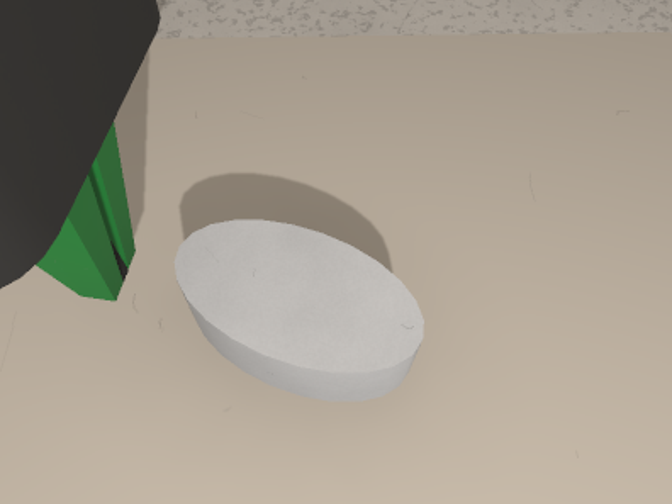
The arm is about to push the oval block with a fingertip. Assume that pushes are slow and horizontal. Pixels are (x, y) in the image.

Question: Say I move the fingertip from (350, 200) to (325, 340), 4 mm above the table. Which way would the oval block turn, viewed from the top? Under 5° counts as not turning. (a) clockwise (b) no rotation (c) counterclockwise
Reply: a
